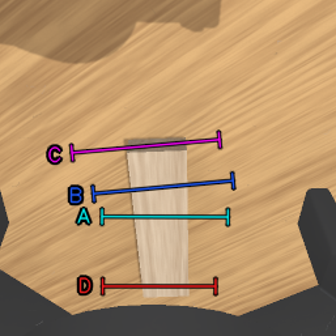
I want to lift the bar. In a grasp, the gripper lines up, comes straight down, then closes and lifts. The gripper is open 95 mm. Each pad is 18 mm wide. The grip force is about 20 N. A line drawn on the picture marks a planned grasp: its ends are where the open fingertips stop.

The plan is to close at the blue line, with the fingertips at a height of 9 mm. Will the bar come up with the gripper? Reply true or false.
true
